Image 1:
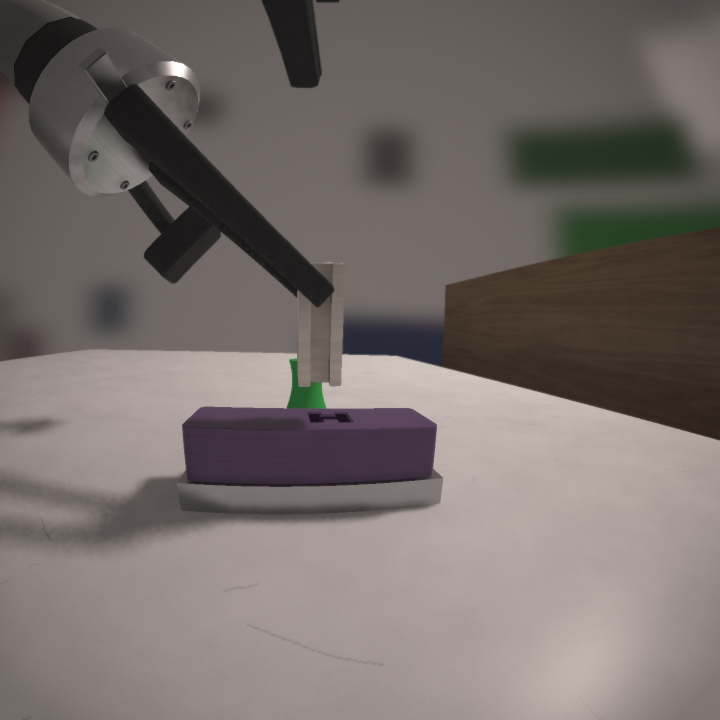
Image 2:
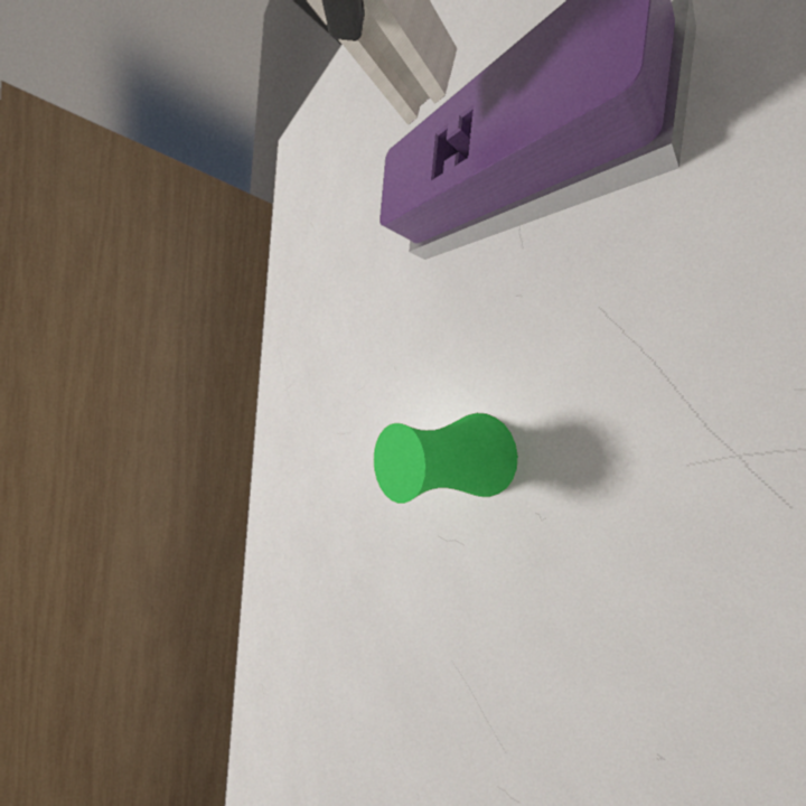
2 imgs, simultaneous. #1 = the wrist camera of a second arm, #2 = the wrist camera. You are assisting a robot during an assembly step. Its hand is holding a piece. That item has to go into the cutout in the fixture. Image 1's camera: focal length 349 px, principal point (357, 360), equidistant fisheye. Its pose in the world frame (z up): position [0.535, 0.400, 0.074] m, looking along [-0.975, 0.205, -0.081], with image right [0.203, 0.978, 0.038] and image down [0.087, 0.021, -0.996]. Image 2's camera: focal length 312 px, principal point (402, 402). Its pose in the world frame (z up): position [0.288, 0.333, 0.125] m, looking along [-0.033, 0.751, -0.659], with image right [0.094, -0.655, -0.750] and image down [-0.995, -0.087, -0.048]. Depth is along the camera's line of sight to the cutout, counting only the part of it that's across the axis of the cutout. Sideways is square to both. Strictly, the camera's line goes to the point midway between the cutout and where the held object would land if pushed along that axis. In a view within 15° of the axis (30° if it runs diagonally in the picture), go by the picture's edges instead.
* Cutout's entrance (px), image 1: (329, 416)
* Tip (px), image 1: (318, 379)
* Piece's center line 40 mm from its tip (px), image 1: (320, 283)
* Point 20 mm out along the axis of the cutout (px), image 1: (330, 372)
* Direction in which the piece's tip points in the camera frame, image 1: [-0.04, 0.96, 0.28]
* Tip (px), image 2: (432, 89)
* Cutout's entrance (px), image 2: (451, 144)
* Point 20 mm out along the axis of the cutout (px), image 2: (413, 110)
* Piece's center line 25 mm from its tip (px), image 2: (376, 8)
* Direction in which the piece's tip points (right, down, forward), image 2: [0.69, 0.24, 0.68]
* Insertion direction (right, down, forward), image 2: [0.75, 0.05, 0.66]
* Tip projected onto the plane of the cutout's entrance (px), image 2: (464, 122)
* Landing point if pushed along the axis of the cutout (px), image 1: (317, 419)
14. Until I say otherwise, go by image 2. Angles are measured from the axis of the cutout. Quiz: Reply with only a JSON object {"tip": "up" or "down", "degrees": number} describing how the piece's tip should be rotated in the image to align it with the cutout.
{"tip": "up", "degrees": 9}
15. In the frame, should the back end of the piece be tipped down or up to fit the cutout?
down
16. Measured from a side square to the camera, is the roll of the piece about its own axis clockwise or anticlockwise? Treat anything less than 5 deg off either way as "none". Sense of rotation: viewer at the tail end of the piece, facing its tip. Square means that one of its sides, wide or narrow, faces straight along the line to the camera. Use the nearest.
Clockwise
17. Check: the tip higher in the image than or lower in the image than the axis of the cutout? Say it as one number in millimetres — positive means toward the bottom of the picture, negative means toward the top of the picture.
-7.6
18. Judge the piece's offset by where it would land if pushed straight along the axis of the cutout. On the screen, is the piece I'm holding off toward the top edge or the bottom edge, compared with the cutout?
top
